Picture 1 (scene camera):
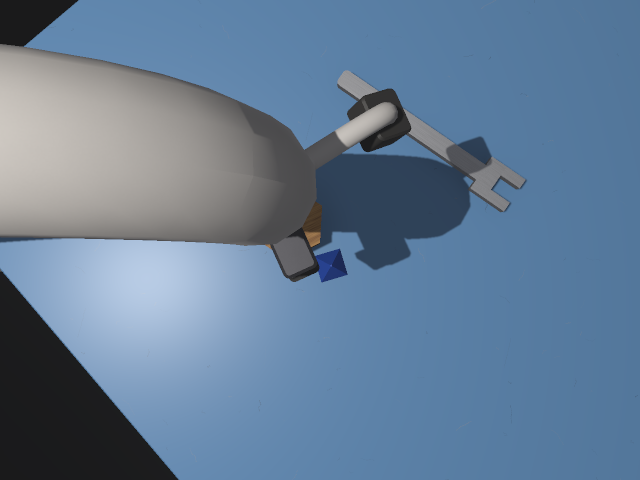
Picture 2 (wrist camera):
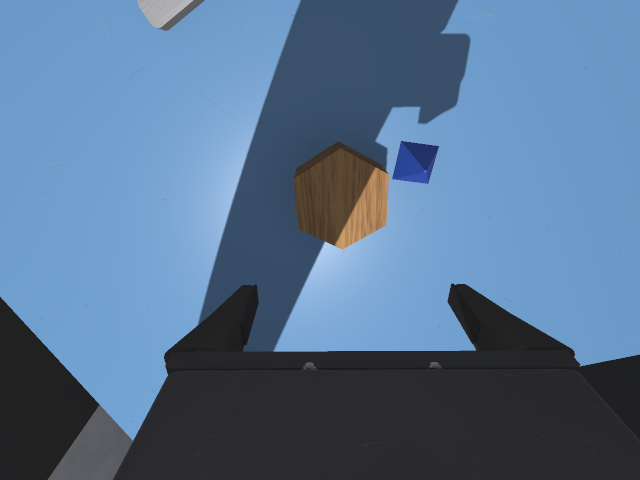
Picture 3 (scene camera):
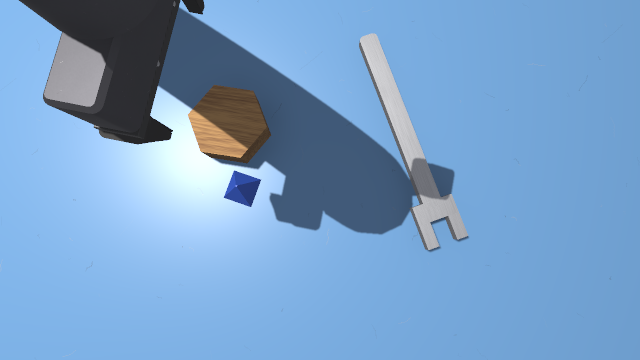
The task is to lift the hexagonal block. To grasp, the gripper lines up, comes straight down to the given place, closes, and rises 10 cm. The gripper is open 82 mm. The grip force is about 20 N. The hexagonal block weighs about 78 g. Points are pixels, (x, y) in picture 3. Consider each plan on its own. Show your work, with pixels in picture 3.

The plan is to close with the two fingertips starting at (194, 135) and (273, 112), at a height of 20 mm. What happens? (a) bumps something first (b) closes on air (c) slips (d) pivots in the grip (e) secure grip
Way in: clear.
The fingers overlap it by 12 mm from their tips.
Width at the pads: 68 mm
Once gripped, the pads press on it head-on.
Weight: about 78 g
Center of mass: (231, 125), 1 mm horizontally from the middle of where it's gripped
The pads can hold that.
Answer: e

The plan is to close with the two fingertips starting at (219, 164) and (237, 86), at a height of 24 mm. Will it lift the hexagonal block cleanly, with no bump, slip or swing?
Way in: clear.
The fingers overlap it by 8 mm from their tips.
Width at the pads: 68 mm
Once gripped, the pads press on it head-on.
Weight: about 78 g
Center of mass: (231, 125), 2 mm horizontally from the middle of where it's gripped
The pads can hold that.
Answer: Yes

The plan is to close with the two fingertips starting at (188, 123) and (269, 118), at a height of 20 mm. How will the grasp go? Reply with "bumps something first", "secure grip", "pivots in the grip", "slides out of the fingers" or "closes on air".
Way in: clear.
The fingers overlap it by 13 mm from their tips.
Width at the pads: 74 mm
Once gripped, the pads press on it about 15° from head-on.
Weight: about 78 g
Center of mass: (231, 125), 4 mm horizontally from the middle of where it's gripped
The pads can hold that.
Answer: secure grip

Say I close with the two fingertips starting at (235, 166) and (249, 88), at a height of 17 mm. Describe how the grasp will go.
Way in: clear.
The fingers overlap it by 15 mm from their tips.
Width at the pads: 68 mm
Once gripped, the pads press on it head-on.
Weight: about 78 g
Center of mass: (231, 125), 12 mm horizontally from the middle of where it's gripped
The pads can hold that.
Answer: It's held firmly, and lifts cleanly.

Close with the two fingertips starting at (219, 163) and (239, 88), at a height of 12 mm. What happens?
Way in: clear.
The fingers overlap it by 20 mm from their tips.
Width at the pads: 68 mm
Once gripped, the pads press on it head-on.
Weight: about 78 g
Center of mass: (231, 125), 3 mm horizontally from the middle of where it's gripped
The pads can hold that.
Answer: It's held firmly, and lifts cleanly.

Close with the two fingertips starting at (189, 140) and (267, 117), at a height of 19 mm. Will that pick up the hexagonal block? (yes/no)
Way in: clear.
The fingers overlap it by 14 mm from their tips.
Width at the pads: 68 mm
Once gripped, the pads press on it head-on.
Weight: about 78 g
Center of mass: (231, 125), 4 mm horizontally from the middle of where it's gripped
The pads can hold that.
Answer: yes
